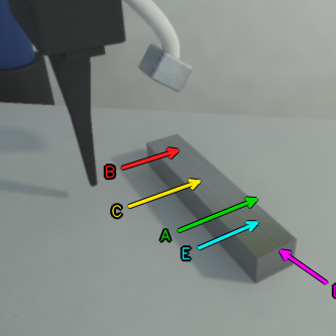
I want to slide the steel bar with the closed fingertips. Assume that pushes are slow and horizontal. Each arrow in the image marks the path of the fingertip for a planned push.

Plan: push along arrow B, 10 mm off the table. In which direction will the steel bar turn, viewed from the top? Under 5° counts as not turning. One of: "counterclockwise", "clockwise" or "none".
clockwise
